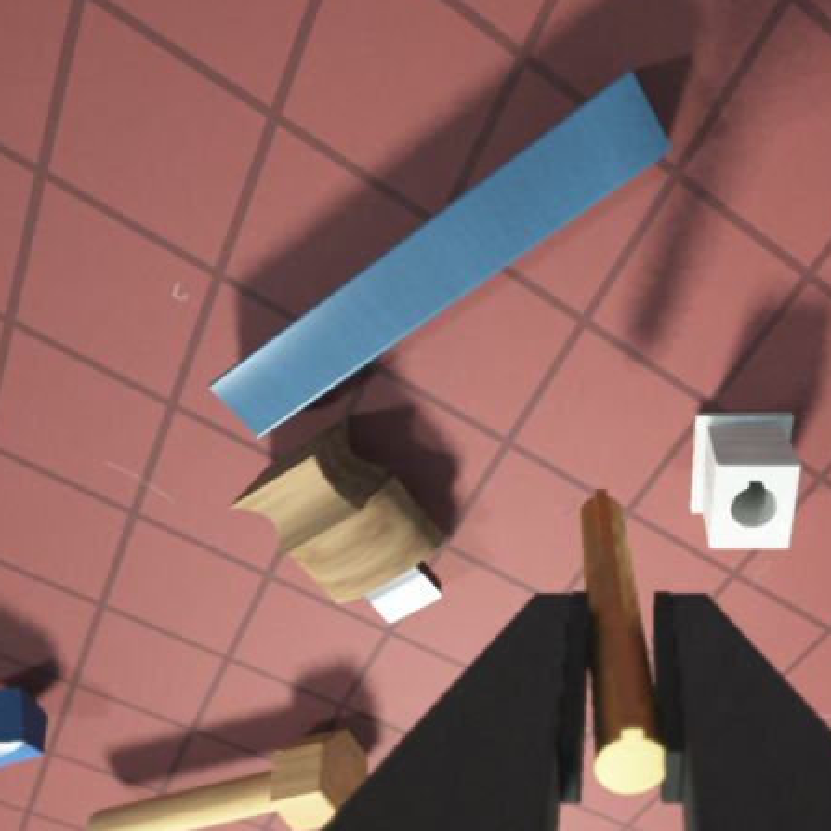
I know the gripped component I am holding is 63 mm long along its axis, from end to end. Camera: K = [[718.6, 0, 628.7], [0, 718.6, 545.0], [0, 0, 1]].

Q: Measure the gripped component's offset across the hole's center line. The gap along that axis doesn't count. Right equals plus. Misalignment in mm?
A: -28.2 mm

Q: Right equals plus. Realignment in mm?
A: 28.2 mm

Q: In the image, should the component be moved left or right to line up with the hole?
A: Right

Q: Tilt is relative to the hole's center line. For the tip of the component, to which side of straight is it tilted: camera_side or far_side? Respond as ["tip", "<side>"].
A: ["tip", "far_side"]

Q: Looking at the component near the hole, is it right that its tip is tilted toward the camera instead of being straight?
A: No

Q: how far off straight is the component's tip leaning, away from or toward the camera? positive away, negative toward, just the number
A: +3°

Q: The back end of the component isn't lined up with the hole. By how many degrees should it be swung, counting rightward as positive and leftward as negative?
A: -5°

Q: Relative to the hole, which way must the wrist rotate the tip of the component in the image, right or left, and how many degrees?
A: Right, 5 degrees

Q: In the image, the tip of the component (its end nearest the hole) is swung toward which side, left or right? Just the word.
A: left
